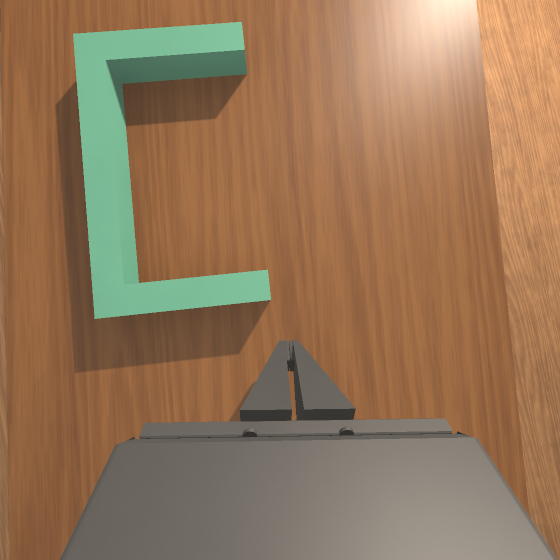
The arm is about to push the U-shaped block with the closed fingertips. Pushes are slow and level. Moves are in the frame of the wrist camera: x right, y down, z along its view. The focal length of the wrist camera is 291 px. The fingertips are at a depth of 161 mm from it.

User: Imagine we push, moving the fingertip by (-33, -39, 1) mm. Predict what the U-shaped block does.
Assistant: It slides along with almost no turn.

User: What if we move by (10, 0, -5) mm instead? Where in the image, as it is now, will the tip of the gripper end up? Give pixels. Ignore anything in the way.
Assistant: (308, 348)

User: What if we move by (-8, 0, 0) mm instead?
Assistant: (273, 345)
